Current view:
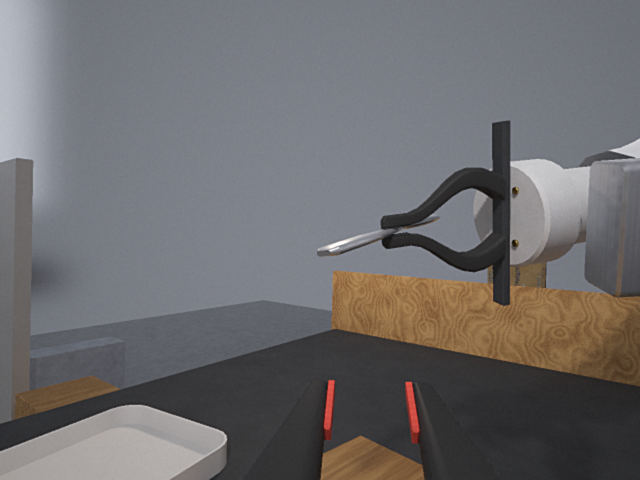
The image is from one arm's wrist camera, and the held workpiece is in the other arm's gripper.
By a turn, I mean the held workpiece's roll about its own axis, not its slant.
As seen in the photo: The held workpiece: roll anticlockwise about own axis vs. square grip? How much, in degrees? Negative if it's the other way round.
9.7
